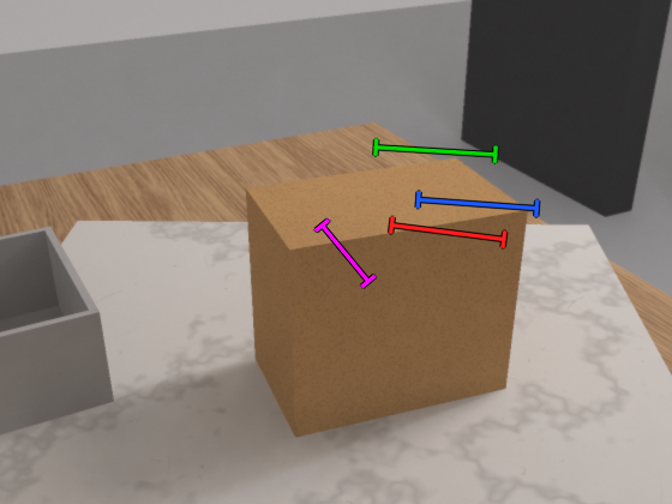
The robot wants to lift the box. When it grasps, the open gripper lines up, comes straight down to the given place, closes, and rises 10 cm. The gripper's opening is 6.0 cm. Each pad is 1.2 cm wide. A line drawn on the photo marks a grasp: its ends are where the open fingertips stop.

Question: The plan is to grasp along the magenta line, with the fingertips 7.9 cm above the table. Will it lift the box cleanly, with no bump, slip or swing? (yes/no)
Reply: no
